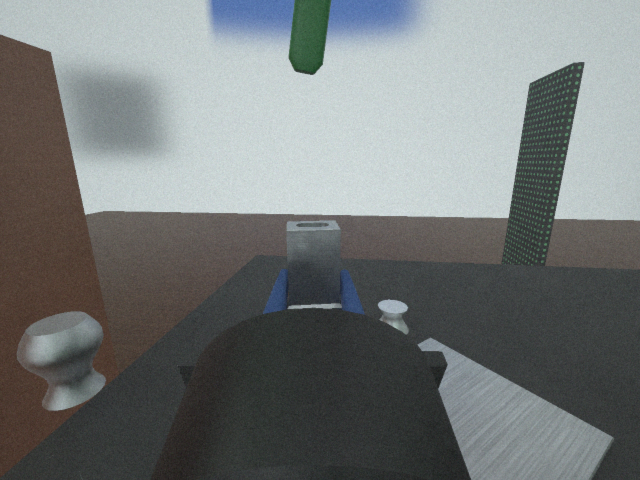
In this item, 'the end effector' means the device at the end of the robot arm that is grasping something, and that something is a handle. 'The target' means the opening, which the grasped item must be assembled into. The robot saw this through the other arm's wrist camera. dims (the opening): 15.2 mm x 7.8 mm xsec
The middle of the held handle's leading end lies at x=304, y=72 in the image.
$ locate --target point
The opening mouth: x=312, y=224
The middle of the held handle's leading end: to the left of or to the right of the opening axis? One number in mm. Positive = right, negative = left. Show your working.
Leading end at x=304, y=72, opening at x=312, y=224
Gap along the axis ≈ 62.3 mm
Pushed straight in, it lands at x=307, y=223
Its miss has a component of 5.4 px left
Scale that way ≈ 2.19 px/mm
Offset = 5.4 / 2.19 = 2.5 mm
Final answer: -2.5
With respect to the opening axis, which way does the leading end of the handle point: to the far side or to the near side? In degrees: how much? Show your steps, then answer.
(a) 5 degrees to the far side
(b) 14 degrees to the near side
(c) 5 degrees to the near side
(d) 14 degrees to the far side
Leading end at x=304, y=72
20 mm back along its center line: x=311, y=15
If it were straight, that would be at x=303, y=13
The difference has a component of 1.8 px to the far side
At about 1.13 px/mm, that's 1.8 / 1.13 = 1.6 mm
Its tail end leans asin(1.6 / 20) = 5° that way, so its leading end points to the near side
Final answer: c
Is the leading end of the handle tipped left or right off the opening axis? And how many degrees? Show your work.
Leading end at x=304, y=72
20 mm back along its center line: x=311, y=15
If it were straight, that would be at x=303, y=13
The difference has a component of 7.8 px right
At about 2.62 px/mm, that's 7.8 / 2.62 = 3.0 mm
Its tail end leans asin(3.0 / 20) = 9° that way, so its leading end points left
Final answer: 9 degrees left
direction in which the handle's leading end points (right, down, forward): [-0.14, 0.97, 0.21]
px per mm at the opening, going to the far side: 0.5
